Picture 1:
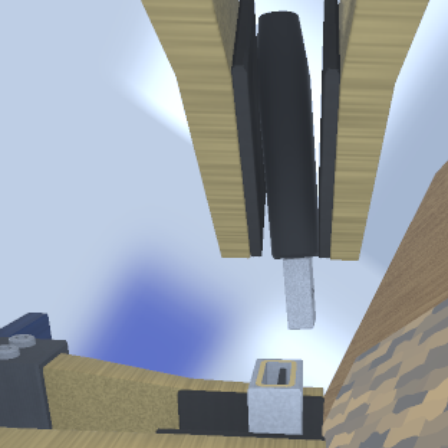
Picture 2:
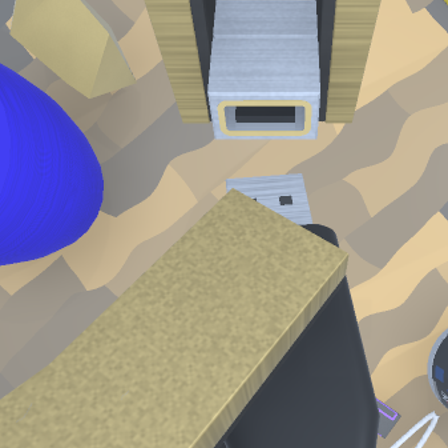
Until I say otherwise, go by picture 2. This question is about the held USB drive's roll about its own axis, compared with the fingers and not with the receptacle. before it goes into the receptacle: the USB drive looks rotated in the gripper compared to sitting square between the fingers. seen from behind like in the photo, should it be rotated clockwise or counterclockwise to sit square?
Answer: counterclockwise
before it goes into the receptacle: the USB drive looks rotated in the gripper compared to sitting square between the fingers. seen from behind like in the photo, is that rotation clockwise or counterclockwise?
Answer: clockwise
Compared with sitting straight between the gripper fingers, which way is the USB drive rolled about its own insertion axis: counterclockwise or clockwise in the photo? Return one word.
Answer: clockwise
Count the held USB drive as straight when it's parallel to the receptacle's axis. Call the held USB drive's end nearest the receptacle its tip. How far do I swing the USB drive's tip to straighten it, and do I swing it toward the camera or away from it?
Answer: 5°, toward the camera
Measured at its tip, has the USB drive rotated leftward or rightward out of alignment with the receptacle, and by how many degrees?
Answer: Leftward, 7°
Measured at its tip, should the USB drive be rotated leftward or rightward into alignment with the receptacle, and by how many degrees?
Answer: Rightward, 7°
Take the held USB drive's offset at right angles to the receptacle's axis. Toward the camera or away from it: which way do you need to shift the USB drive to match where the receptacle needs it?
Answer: Toward
